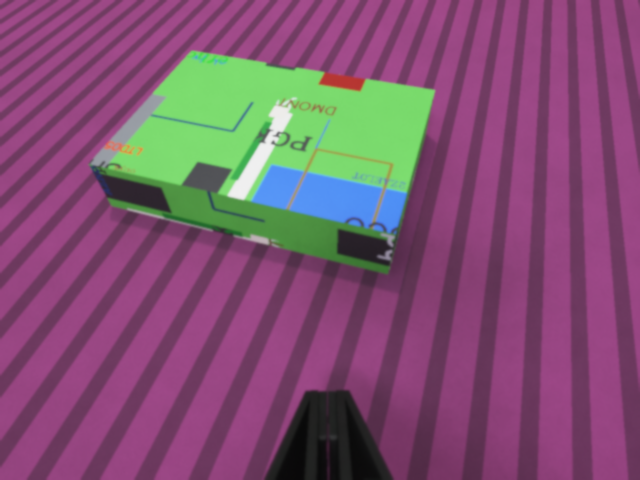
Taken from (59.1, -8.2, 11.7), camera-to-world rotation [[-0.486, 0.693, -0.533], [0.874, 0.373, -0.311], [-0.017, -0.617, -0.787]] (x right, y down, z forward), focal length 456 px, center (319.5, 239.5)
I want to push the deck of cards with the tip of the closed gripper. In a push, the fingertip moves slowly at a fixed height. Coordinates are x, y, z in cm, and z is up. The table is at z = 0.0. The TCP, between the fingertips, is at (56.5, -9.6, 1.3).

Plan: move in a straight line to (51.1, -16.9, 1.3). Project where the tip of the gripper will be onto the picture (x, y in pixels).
(212, 169)

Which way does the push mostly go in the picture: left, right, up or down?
up

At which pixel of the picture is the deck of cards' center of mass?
(276, 147)

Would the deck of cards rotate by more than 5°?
Yes
